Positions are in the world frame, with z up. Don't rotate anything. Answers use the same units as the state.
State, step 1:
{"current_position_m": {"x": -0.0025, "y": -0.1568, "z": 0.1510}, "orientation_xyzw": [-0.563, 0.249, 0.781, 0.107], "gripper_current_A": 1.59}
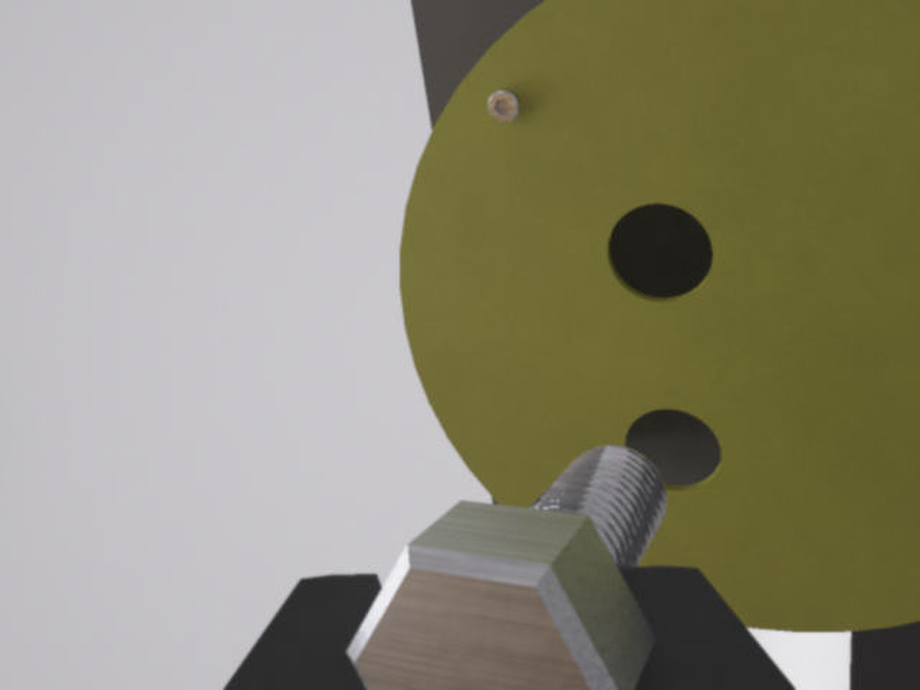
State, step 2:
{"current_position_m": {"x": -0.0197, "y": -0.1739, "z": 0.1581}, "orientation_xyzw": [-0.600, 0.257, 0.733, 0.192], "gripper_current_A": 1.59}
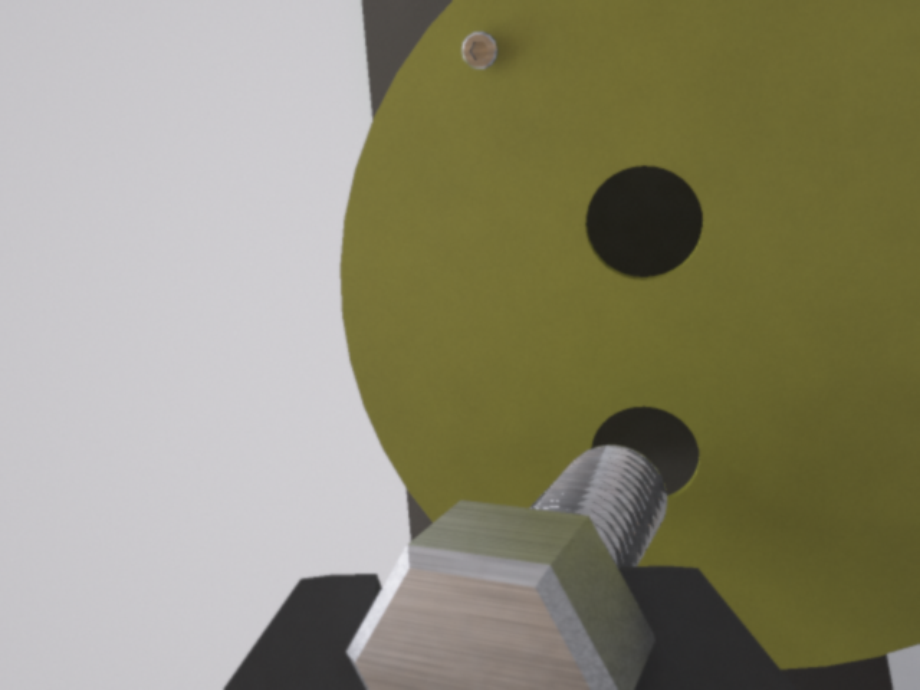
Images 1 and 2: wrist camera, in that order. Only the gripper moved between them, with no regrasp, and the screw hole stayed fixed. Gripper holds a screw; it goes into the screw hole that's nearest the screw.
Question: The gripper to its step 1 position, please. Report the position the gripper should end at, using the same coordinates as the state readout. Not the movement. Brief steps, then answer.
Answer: Now at {"x": -0.0197, "y": -0.1739, "z": 0.1581}
Move by {"x": 0.0172, "y": 0.0171, "z": -0.0071}
x: -0.0197 + 0.0172 = -0.0025
y: -0.1739 + 0.0171 = -0.1568
z: 0.1581 - 0.0071 = 0.1510
=> {"x": -0.0025, "y": -0.1568, "z": 0.1510}
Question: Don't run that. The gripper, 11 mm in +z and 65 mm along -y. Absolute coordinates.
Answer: {"x": -0.0197, "y": -0.2389, "z": 0.1691}
